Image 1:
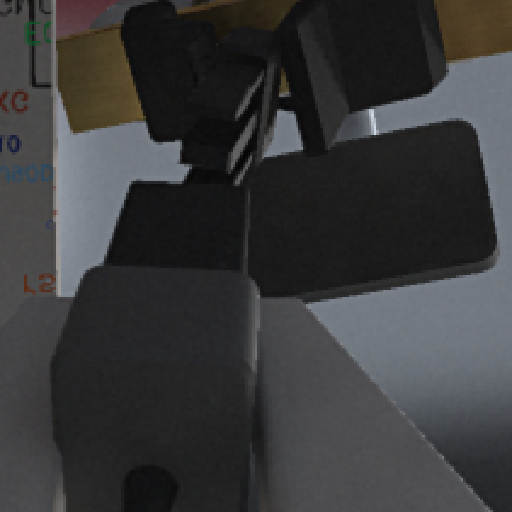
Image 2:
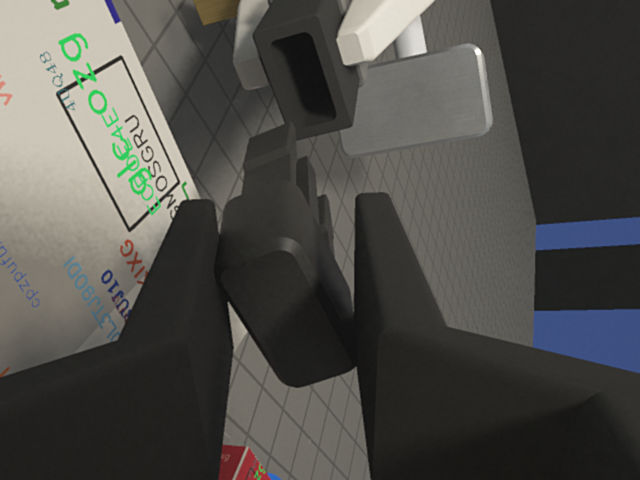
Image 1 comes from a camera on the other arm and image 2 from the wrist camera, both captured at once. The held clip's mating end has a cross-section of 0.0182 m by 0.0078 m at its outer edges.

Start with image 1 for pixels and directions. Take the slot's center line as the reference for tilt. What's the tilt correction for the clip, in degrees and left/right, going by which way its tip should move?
9° right
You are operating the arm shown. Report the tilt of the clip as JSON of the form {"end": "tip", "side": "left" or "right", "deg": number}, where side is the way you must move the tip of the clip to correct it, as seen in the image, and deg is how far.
{"end": "tip", "side": "right", "deg": 9}
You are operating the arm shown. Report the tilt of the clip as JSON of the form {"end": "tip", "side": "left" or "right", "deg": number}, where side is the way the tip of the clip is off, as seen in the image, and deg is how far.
{"end": "tip", "side": "left", "deg": 9}
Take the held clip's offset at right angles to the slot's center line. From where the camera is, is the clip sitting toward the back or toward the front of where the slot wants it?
front
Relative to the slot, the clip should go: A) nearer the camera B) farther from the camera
B
